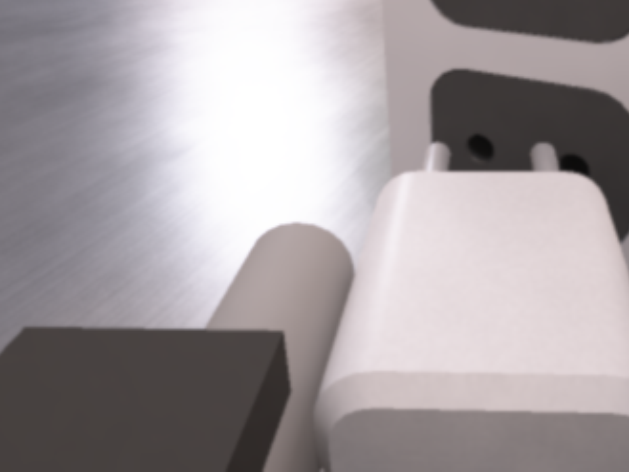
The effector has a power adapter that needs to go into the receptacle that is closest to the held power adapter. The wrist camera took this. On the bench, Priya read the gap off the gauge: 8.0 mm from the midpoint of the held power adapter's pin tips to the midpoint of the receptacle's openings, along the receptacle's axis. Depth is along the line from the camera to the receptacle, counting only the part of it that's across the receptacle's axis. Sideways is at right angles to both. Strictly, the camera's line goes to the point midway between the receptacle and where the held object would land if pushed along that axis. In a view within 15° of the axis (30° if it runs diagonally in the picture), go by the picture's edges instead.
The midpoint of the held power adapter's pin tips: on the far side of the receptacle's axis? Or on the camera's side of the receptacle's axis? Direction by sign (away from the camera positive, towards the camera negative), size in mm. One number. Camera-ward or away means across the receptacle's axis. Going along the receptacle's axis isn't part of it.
-1.9
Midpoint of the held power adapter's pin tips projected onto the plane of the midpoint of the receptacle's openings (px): (506, 133)
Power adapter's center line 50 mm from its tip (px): (492, 402)

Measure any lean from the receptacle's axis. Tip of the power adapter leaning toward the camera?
No

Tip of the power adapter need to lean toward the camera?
Yes
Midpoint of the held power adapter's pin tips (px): (490, 152)
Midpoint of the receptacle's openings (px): (525, 158)

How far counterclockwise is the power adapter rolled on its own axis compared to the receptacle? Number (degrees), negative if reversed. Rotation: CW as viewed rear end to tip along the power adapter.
0

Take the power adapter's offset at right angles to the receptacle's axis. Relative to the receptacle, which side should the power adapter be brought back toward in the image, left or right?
Right

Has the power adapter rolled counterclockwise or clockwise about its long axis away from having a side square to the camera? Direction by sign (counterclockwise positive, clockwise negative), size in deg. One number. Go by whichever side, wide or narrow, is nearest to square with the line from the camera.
0

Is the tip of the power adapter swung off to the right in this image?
No.

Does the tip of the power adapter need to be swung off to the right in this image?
Yes.
